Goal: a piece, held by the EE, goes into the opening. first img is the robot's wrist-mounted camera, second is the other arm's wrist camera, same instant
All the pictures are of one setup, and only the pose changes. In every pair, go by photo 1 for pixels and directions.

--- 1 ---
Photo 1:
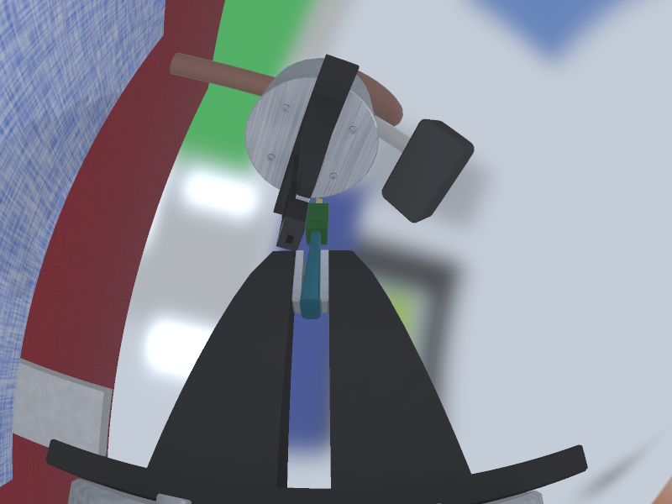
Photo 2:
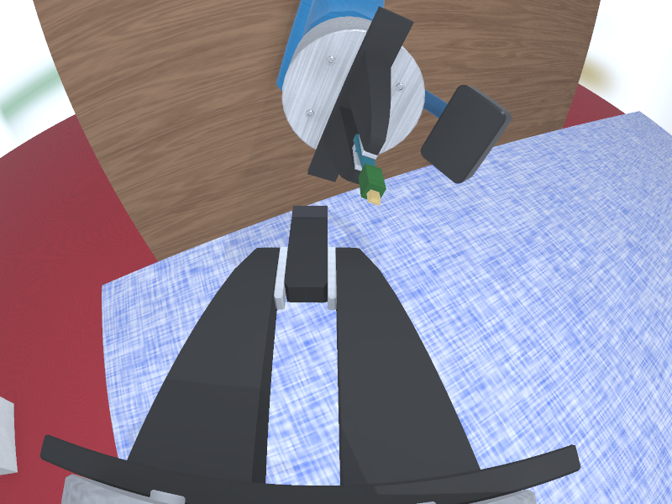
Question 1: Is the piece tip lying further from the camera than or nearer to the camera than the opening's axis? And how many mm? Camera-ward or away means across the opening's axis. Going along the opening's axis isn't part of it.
nearer, 19.9 mm
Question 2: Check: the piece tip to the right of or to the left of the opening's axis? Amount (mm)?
right, 8.9 mm
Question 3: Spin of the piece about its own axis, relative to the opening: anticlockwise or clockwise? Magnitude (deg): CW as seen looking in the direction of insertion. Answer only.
anticlockwise, 20 degrees
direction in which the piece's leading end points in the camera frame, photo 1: [0.02, -0.69, 0.72]

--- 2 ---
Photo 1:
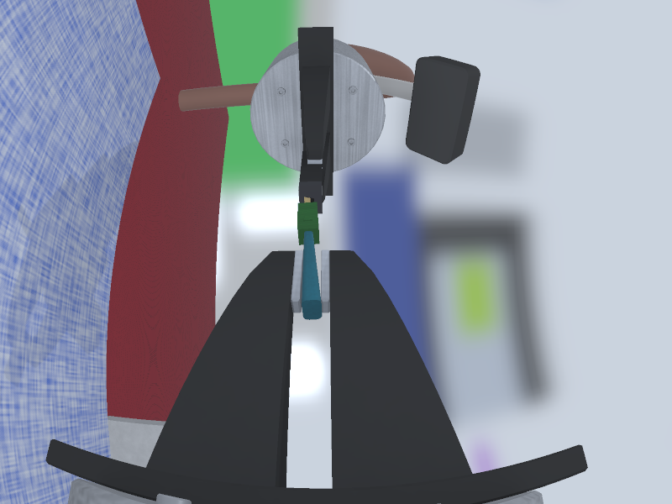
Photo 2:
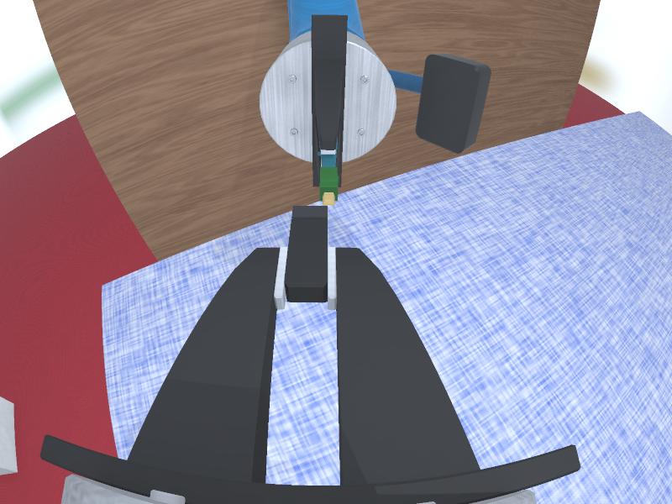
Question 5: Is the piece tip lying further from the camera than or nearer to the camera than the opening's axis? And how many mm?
nearer, 6.0 mm
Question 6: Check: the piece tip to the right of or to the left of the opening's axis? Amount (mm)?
left, 1.2 mm
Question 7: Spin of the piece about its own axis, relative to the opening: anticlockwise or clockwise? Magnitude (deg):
0 degrees
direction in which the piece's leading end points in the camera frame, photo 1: [-0.09, -0.70, 0.71]

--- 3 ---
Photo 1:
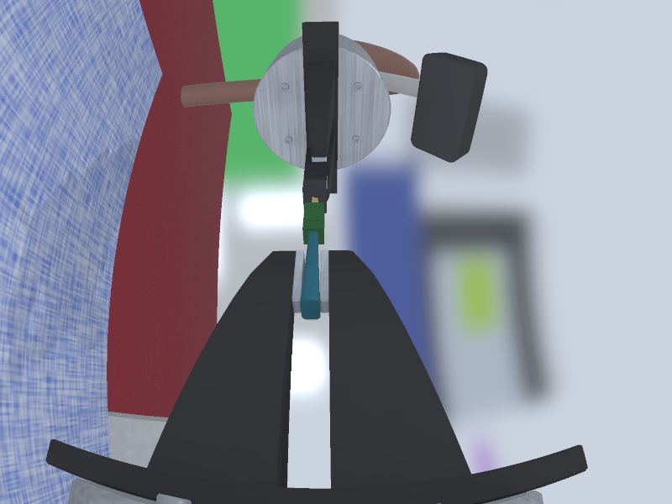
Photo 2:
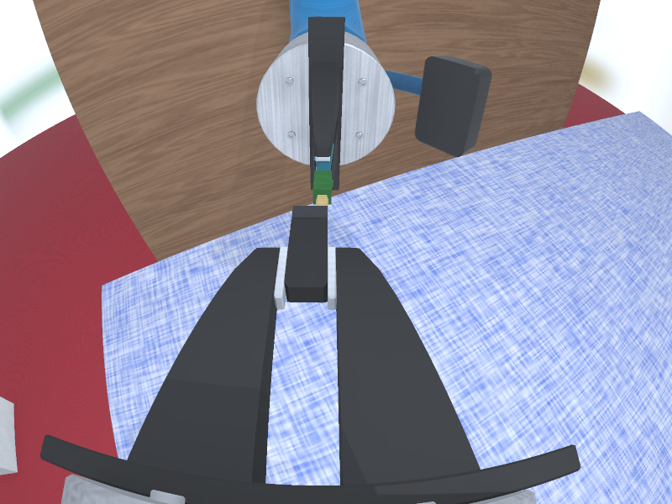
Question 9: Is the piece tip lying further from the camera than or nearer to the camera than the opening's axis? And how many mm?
nearer, 3.8 mm
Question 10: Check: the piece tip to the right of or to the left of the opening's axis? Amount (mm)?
right, 0.1 mm
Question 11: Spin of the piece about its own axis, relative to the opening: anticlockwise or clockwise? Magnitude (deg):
0 degrees
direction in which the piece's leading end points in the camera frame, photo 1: [-0.02, -0.70, 0.71]
